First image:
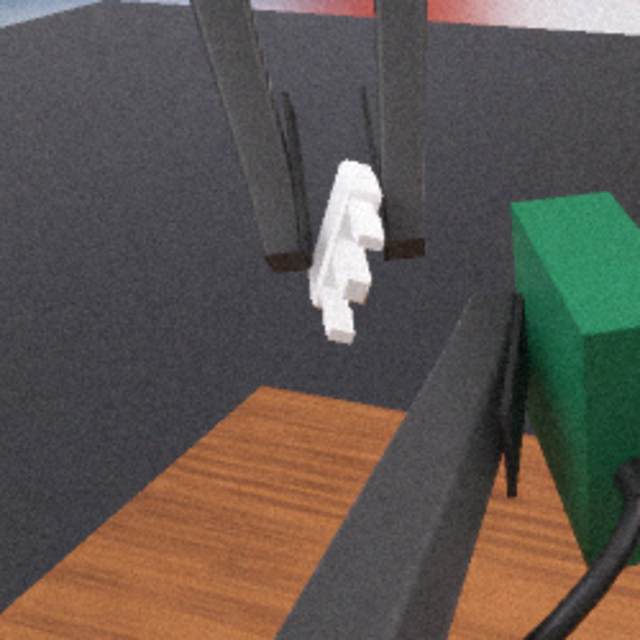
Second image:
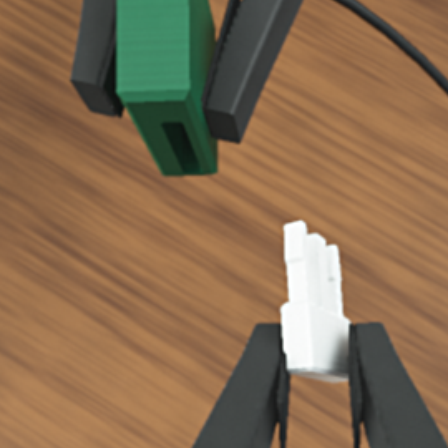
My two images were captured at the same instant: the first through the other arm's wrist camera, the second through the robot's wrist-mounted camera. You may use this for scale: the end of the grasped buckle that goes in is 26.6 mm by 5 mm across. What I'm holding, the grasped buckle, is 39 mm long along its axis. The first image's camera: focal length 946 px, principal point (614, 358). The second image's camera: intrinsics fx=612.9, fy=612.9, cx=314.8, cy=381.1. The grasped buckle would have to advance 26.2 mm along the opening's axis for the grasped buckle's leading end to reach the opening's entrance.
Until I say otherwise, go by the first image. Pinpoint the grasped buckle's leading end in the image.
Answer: (355, 290)

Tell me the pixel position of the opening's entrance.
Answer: (554, 319)

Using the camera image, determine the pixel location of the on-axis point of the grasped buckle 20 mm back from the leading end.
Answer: (347, 252)

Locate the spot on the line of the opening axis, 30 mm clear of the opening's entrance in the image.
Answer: (521, 254)

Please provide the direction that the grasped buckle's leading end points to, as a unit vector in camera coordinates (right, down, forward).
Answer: [0.32, 0.47, -0.82]

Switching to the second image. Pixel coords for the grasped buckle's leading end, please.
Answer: (312, 237)

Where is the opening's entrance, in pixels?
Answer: (183, 149)

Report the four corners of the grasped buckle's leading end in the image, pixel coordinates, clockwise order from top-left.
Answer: (284, 225), (301, 221), (337, 247), (321, 251)

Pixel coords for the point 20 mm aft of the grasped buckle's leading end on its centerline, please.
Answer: (317, 308)

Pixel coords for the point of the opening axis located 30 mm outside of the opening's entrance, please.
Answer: (184, 253)

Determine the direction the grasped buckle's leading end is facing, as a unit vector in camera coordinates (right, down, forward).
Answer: [-0.07, -0.99, 0.12]

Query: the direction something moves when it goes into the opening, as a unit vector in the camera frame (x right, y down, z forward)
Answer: [-0.04, -0.99, 0.14]

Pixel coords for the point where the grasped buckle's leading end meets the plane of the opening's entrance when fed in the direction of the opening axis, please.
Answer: (308, 147)

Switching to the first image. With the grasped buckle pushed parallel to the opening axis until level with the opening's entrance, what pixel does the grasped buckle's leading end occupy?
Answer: (364, 354)

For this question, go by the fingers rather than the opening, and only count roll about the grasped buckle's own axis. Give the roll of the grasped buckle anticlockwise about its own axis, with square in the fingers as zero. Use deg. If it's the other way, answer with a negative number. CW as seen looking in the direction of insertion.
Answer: 24

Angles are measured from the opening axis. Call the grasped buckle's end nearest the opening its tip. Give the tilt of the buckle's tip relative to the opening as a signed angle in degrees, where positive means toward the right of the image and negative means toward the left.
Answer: +2°

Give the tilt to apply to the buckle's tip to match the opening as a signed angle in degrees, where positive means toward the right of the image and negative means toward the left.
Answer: -2°

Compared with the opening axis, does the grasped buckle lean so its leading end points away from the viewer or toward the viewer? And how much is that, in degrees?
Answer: 1° toward

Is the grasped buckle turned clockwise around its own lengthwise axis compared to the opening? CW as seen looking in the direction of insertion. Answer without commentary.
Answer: no

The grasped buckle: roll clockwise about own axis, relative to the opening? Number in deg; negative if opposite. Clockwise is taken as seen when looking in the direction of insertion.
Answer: -24

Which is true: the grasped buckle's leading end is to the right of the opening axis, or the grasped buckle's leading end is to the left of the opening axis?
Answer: left

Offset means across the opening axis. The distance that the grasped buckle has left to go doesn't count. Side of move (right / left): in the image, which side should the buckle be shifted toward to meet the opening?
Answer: Right

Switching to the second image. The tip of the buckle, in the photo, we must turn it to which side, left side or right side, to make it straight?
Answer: right
